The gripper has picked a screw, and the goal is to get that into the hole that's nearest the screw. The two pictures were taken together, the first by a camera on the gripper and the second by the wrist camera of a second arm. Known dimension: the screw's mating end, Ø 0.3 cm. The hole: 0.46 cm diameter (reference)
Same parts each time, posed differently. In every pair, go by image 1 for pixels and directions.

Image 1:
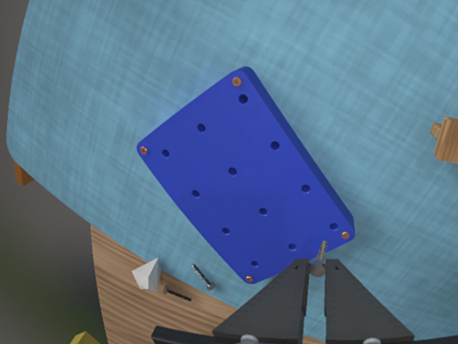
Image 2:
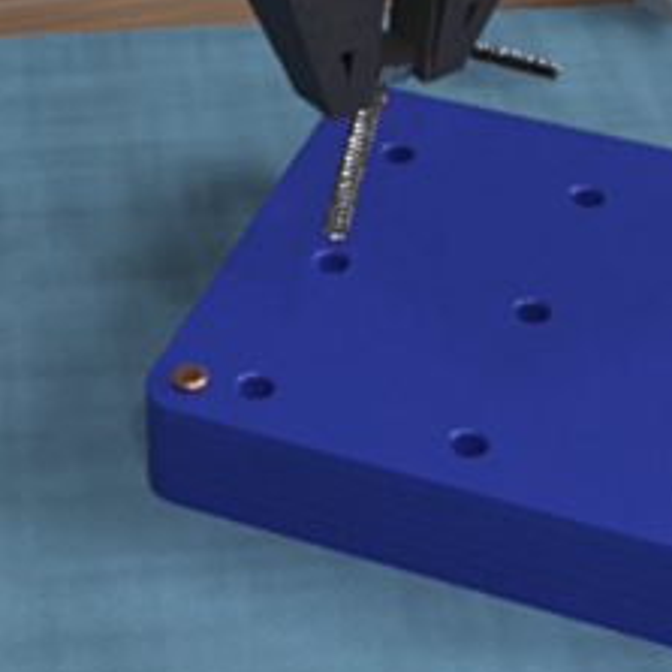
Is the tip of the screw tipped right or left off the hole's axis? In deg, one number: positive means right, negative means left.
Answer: 6.8

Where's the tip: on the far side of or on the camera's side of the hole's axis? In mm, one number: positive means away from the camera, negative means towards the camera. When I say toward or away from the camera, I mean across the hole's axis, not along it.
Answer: -7.8

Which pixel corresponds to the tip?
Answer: [324, 243]

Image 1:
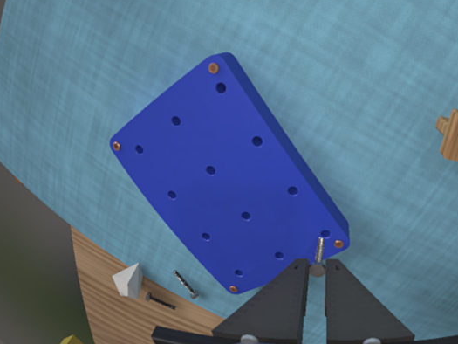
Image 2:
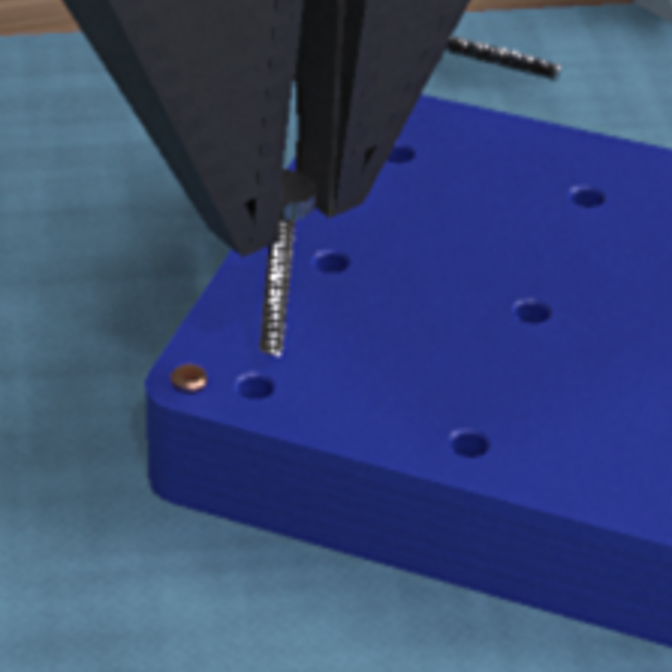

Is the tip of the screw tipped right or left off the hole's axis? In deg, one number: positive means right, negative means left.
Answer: 2.7

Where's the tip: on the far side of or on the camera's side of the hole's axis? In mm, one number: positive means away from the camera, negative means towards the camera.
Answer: -0.5

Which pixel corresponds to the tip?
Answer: [321, 239]

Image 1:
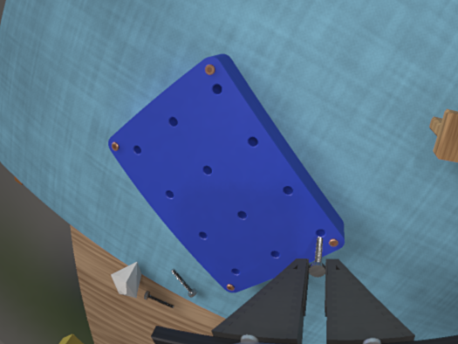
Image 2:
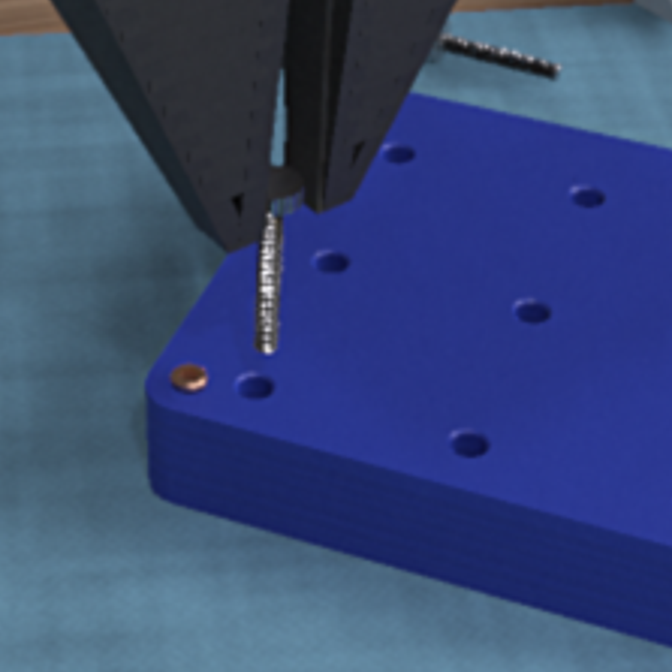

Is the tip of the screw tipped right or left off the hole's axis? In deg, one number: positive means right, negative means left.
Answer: 0.7

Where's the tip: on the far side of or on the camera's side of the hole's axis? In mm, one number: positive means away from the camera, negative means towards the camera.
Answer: -1.8

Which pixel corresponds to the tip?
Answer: [319, 239]

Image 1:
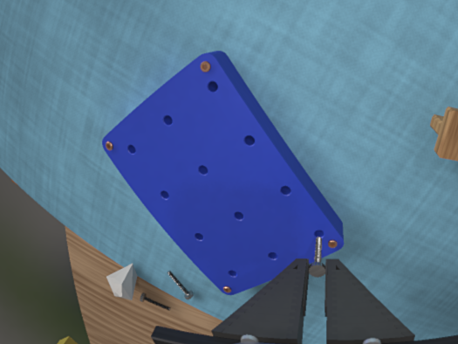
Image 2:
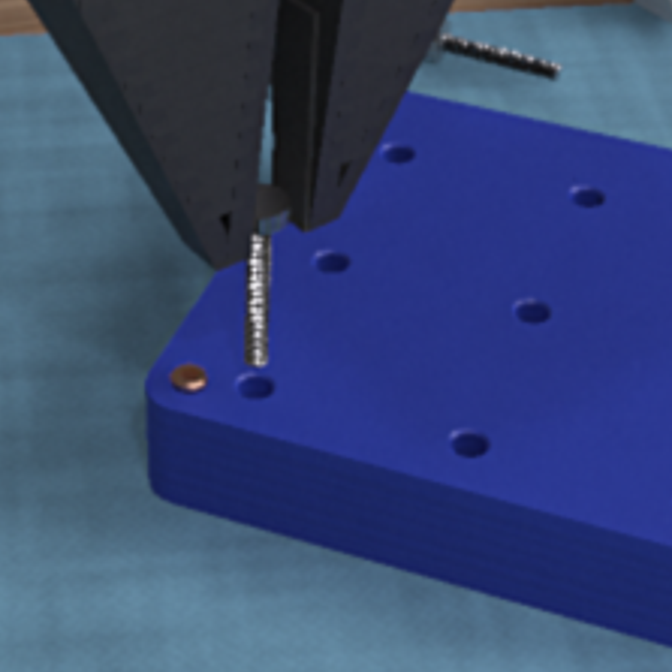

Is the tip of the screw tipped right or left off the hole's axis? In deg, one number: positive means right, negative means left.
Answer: 0.0

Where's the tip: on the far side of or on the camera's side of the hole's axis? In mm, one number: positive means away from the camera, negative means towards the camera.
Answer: 0.0

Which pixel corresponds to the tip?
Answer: [319, 239]

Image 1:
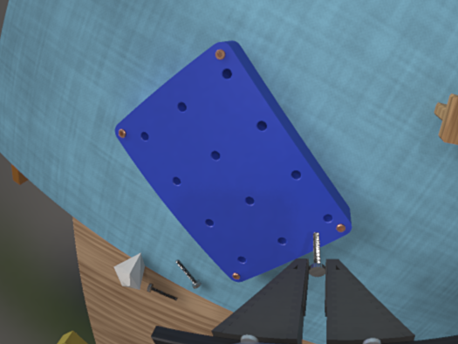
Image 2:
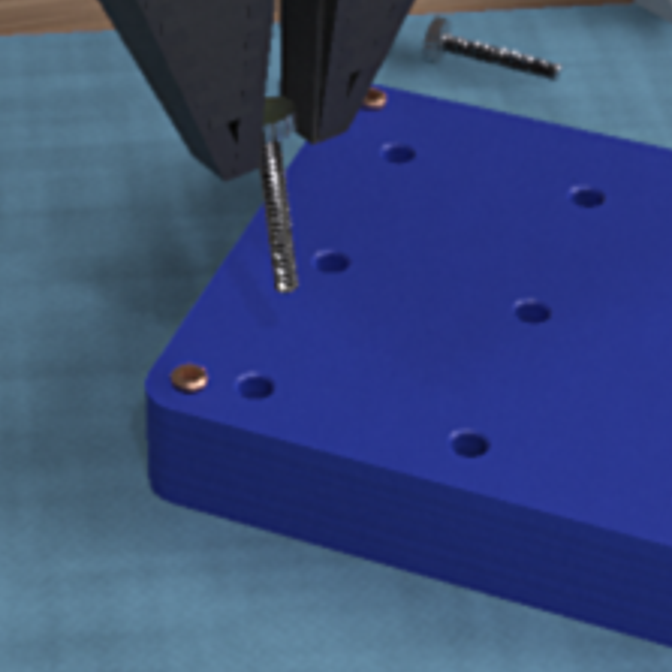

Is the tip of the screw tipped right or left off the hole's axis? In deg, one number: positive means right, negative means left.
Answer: -3.8

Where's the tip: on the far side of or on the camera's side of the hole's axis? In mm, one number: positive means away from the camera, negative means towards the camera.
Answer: 1.6

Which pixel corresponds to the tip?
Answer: [316, 234]
